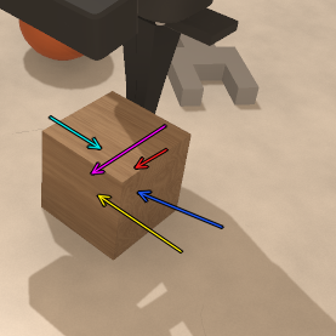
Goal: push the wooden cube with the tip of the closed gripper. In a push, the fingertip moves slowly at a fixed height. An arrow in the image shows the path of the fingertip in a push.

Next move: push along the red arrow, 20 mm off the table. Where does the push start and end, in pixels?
From (166, 149) to (136, 167)

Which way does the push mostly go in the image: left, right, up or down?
left

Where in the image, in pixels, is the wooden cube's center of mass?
(112, 172)

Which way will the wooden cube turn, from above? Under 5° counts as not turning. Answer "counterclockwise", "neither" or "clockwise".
neither
